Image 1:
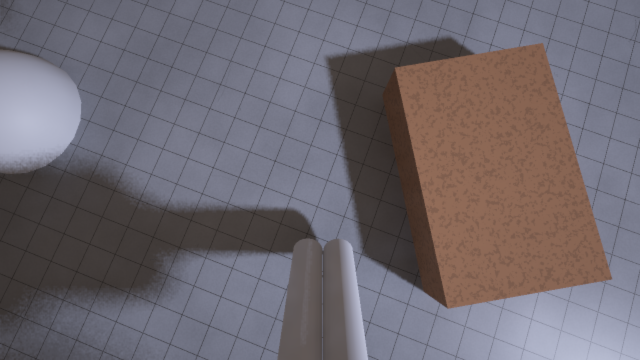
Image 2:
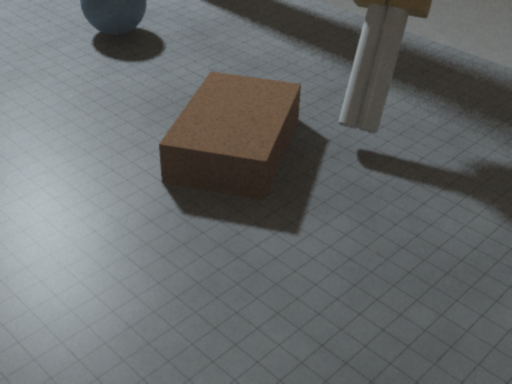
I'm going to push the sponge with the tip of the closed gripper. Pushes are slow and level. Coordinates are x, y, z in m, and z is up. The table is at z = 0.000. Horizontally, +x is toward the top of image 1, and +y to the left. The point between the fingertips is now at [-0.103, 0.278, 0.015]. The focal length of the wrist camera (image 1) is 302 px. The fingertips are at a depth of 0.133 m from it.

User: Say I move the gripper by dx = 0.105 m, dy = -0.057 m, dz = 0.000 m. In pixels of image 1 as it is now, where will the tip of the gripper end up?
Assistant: [439, 32]

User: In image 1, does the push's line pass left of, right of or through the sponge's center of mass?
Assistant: Left of it

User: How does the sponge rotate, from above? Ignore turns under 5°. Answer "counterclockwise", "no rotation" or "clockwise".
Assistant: clockwise

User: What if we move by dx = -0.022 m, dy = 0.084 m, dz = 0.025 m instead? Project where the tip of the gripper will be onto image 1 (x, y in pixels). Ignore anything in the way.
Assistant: [83, 324]
